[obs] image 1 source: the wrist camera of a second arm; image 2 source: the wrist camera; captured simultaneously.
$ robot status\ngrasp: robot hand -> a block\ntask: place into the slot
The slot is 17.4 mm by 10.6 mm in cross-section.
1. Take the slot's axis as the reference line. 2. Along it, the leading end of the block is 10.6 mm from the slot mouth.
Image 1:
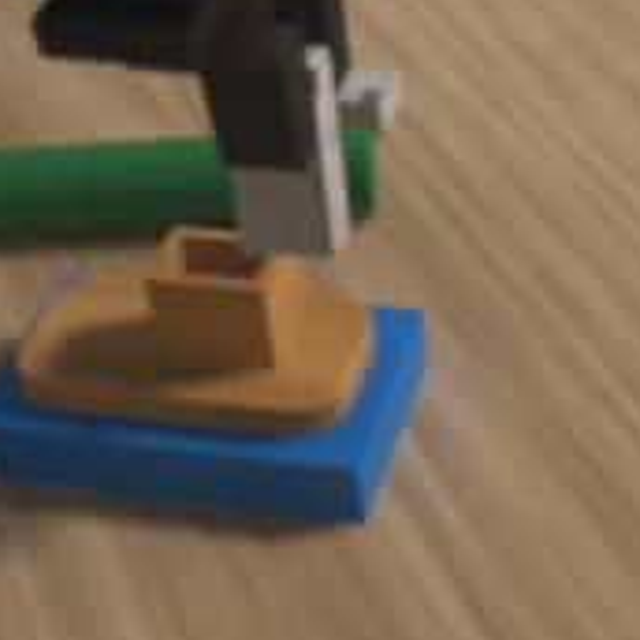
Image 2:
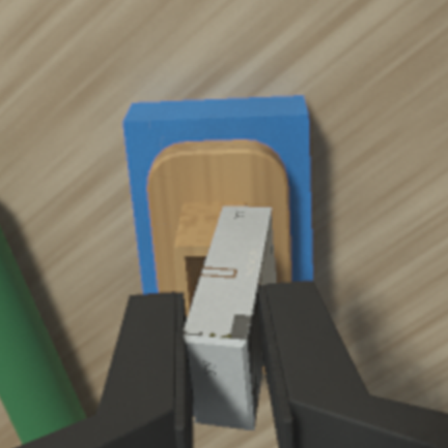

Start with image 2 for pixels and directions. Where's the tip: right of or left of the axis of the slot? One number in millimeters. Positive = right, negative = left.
7

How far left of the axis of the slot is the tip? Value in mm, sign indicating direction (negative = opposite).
-7

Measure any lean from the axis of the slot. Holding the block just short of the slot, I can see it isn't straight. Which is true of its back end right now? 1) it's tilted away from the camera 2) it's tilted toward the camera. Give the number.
1

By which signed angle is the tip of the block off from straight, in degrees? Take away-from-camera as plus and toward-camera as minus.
-3°

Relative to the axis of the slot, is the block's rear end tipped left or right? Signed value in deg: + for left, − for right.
8

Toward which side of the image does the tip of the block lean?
Right

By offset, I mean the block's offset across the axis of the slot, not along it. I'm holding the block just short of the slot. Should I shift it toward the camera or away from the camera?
I should shift it away from the camera.

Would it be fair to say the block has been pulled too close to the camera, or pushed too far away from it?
pulled
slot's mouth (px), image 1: [217, 257]
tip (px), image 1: [297, 245]
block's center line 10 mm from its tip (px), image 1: [289, 189]
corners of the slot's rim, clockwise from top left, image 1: [180, 235], [275, 243], [255, 280], [157, 271]
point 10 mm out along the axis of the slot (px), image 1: [207, 209]
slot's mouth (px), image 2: [213, 292]
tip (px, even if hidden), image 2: [250, 242]
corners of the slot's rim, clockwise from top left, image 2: [184, 256], [236, 255], [241, 327], [191, 327]
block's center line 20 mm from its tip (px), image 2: [233, 320]
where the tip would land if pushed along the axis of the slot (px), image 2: [250, 211]
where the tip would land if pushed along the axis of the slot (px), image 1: [305, 298]

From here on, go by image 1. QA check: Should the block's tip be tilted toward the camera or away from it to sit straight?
The tip should be tilted 8° away from the camera.

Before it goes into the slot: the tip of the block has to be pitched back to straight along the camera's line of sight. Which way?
Away from the lens
